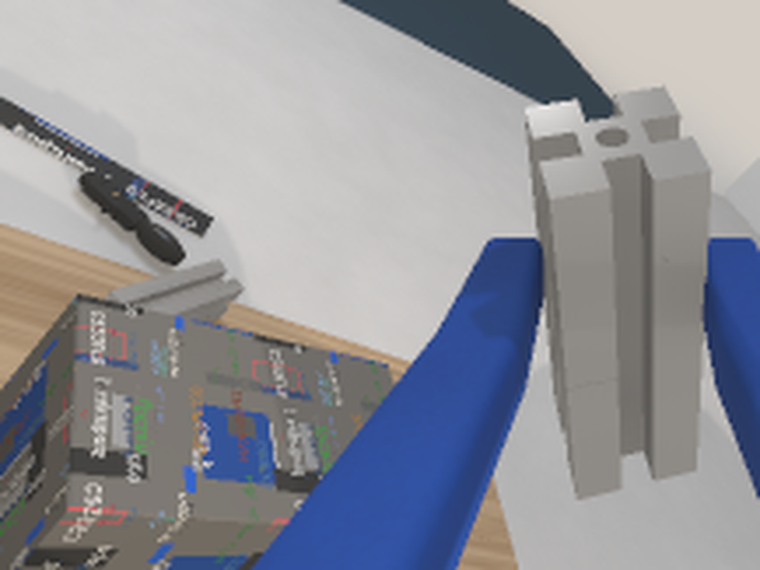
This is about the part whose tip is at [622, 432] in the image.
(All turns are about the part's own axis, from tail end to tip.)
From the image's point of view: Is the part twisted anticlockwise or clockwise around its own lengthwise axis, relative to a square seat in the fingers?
Anticlockwise

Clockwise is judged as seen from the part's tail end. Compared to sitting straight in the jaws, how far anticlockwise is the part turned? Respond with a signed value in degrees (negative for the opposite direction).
14
